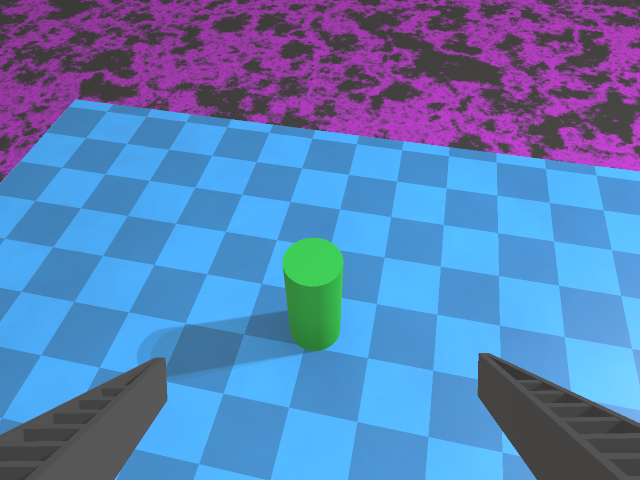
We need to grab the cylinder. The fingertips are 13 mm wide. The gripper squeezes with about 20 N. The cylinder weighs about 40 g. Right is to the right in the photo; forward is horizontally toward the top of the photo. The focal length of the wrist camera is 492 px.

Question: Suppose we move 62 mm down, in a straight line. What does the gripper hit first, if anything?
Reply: Nothing
